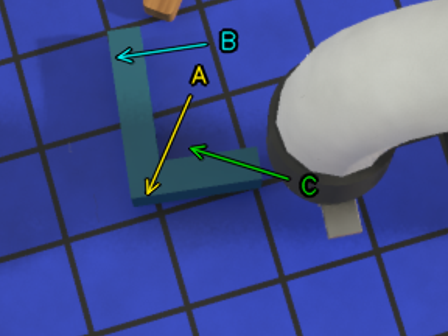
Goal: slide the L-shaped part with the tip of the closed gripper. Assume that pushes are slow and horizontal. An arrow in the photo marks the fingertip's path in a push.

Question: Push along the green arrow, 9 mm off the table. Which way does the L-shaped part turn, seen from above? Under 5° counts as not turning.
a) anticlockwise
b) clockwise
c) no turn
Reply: c
